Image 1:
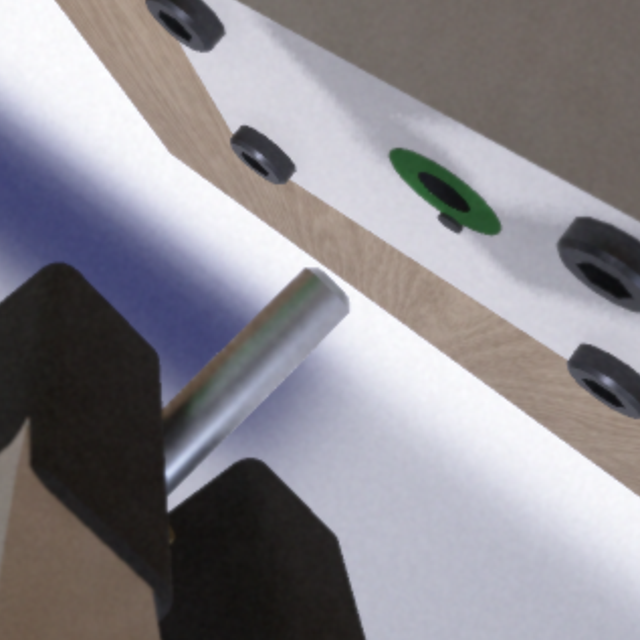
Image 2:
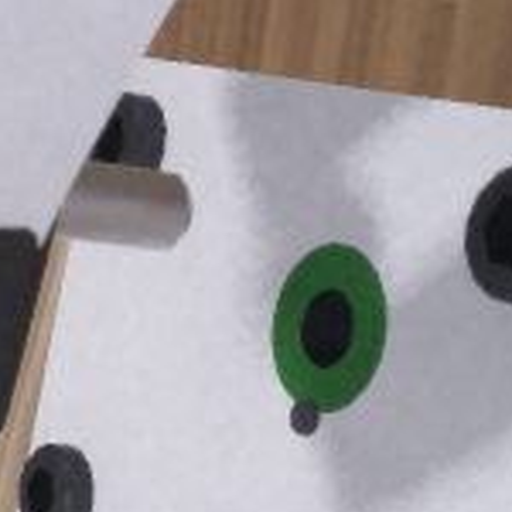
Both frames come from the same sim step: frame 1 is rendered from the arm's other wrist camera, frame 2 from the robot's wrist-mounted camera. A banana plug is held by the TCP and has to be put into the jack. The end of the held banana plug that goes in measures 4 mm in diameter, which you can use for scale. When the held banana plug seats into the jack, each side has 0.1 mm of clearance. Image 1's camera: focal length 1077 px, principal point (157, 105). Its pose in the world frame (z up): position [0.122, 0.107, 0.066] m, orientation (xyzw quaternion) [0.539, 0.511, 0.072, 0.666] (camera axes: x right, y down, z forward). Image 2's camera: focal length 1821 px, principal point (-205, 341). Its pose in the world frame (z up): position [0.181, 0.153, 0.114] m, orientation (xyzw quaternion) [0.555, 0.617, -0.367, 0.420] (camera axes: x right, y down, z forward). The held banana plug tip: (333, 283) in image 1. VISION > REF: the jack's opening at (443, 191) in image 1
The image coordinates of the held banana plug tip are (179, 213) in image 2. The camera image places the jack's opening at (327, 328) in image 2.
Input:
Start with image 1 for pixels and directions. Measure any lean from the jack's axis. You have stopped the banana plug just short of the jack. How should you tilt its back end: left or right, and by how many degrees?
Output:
Right, 7°
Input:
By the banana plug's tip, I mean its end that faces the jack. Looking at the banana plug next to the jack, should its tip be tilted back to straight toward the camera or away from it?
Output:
Its tip should be tilted back away from the camera.
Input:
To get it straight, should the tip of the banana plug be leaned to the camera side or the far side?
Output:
Lean it 3° to the far side.
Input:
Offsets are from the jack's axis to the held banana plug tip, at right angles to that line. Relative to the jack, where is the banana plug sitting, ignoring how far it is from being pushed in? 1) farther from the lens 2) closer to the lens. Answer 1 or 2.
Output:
2
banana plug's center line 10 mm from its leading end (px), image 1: (221, 395)
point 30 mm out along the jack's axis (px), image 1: (166, 548)
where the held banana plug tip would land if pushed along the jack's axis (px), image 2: (344, 237)
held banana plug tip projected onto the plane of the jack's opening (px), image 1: (432, 158)
